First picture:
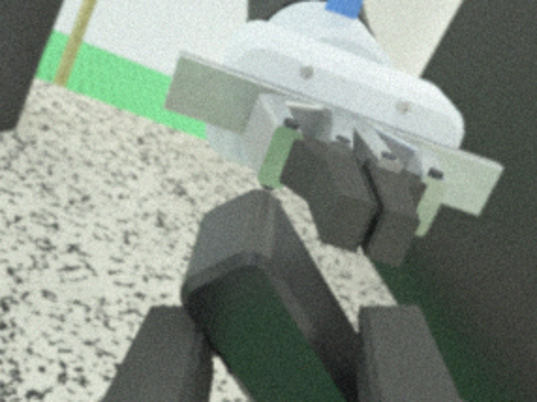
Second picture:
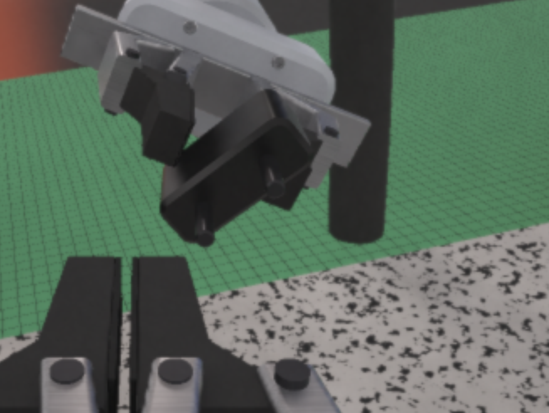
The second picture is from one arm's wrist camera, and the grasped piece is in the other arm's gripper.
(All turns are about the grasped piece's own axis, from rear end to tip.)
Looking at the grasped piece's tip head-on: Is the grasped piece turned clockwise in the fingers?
Yes

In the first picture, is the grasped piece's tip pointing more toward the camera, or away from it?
Away

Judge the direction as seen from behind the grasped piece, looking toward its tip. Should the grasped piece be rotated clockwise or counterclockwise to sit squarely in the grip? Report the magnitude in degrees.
Clockwise, 28 deg

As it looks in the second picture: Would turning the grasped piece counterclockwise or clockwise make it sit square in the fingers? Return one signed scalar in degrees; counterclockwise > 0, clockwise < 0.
28
